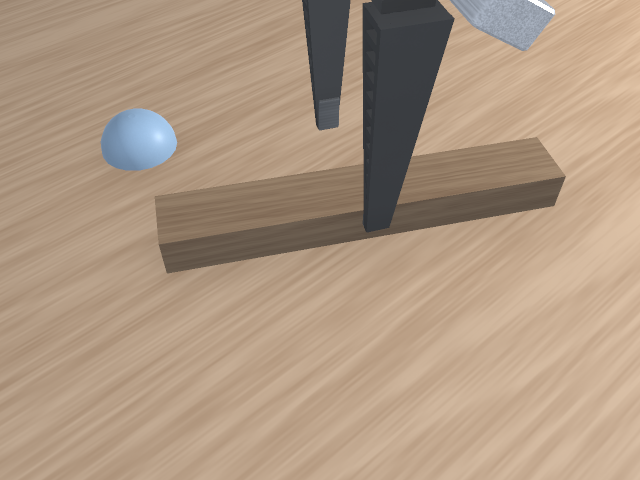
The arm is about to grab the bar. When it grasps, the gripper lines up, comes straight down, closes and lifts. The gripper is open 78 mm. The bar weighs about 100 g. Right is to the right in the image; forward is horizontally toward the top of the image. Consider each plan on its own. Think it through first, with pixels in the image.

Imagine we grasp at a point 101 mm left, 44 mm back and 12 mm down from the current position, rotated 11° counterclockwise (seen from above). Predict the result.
Open fingertips: (134, 200) and (180, 301)
Their height above the table: 7 mm
Way in: clear.
The fingers overlap it by 16 mm from their tips.
They meet a corner or a slope.
That's too steep for friction to hold.
Answer: It slips out as the fingers close.

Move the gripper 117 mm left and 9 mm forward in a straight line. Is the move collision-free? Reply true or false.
Path of the gripper's tip: (349, 172) to (139, 161)
Height above the table: 19 mm to 19 mm
After 18 mm, a finger hits the bar at (349, 212).
Answer: false
